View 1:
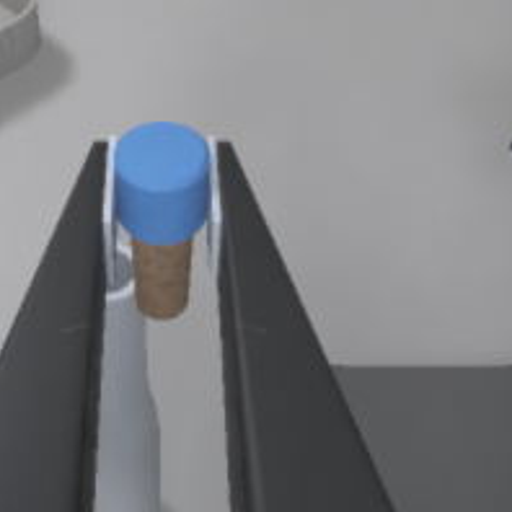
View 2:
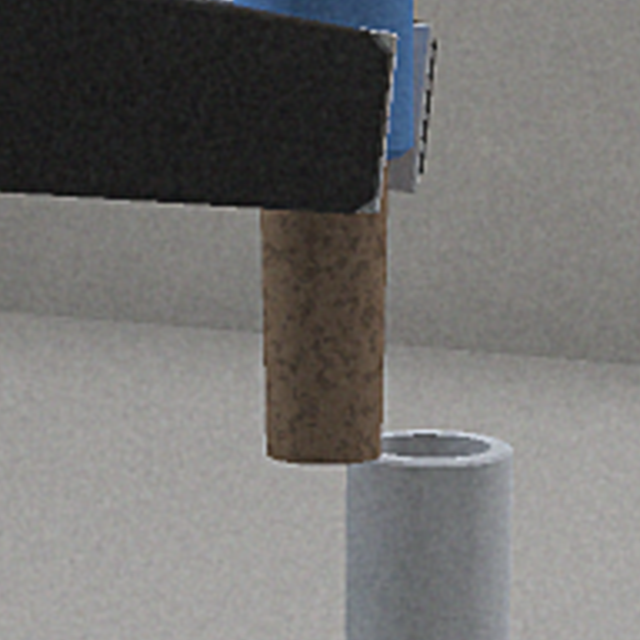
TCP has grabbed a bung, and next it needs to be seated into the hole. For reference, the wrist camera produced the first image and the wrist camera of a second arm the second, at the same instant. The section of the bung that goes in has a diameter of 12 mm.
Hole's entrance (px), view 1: (105, 270)
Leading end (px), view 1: (161, 298)
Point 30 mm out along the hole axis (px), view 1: (98, 180)
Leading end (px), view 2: (324, 453)
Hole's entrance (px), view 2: (430, 445)
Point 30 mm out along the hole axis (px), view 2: (434, 149)
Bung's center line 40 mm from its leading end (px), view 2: (324, 37)
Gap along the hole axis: 0.001 m
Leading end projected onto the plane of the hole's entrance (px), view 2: (324, 465)
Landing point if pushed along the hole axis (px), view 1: (161, 301)
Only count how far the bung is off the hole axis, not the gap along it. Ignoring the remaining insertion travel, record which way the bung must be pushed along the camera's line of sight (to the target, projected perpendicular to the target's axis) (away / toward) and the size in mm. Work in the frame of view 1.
Away, 9 mm
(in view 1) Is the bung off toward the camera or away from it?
toward
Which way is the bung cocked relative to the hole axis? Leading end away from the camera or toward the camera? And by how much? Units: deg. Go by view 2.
0 deg
